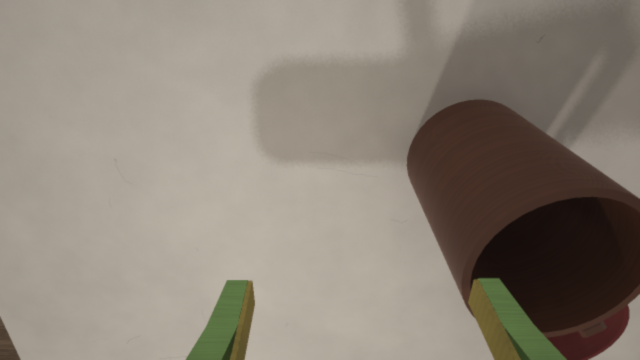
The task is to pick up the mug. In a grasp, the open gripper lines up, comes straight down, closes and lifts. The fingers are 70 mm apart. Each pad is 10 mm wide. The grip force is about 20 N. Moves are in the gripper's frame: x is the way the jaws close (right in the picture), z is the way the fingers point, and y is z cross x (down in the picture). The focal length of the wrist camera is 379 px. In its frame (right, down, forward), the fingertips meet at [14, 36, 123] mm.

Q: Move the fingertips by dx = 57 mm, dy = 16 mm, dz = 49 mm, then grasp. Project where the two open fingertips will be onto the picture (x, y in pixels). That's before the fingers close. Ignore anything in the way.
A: [397, 237] and [550, 237]

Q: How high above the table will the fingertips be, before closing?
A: 78 mm

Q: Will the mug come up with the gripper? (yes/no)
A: yes

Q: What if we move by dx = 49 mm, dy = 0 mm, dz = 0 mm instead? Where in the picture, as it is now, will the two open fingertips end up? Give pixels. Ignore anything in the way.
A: [405, 290] and [620, 289]

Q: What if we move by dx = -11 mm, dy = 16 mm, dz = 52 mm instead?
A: [250, 234] and [401, 233]
